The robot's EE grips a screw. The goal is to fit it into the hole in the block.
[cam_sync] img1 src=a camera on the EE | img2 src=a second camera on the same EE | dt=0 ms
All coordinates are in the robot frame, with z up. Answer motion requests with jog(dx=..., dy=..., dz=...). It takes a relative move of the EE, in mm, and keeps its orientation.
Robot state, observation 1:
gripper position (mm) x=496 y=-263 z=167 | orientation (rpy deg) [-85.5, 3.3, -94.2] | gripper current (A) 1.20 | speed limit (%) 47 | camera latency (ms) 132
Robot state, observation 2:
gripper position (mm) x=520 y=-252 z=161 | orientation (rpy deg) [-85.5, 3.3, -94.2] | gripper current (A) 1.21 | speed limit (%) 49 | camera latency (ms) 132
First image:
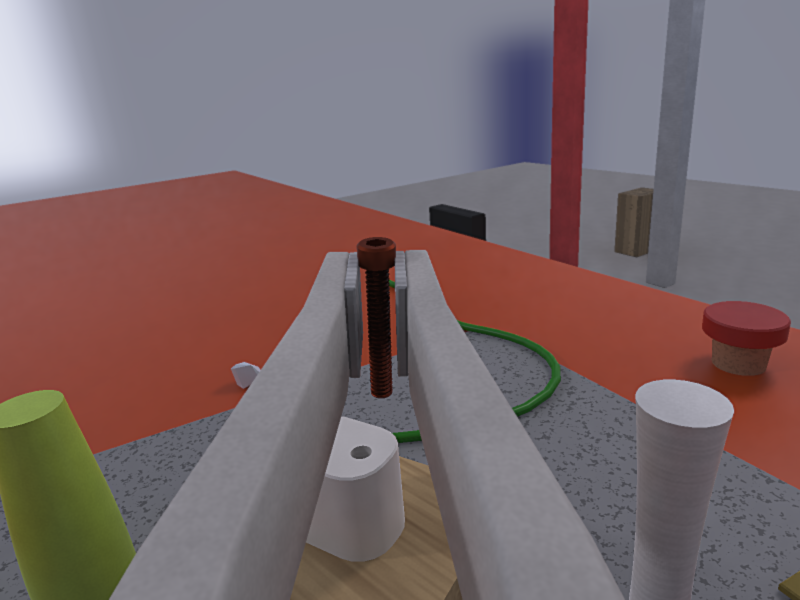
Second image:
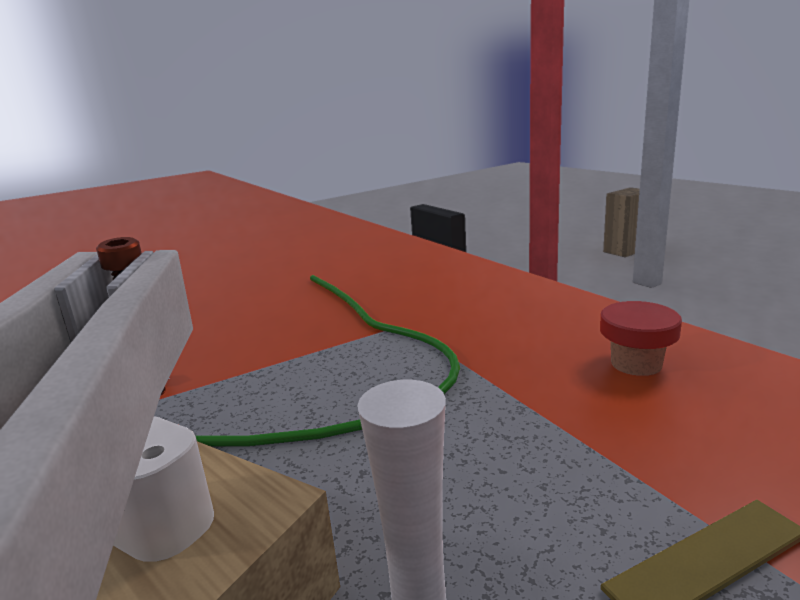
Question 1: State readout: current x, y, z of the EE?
x=520 y=-252 z=161
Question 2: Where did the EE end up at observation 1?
x=496 y=-263 z=167
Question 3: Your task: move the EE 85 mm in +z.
jog(dx=0, dy=0, dz=85)
